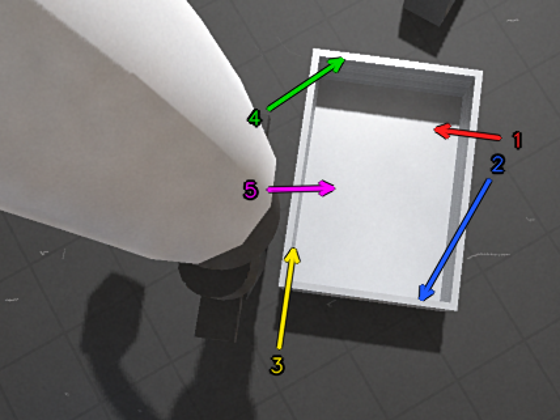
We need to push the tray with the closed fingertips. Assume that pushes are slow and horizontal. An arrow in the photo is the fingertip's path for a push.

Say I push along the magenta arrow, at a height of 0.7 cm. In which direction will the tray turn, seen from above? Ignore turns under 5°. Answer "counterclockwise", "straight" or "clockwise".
straight
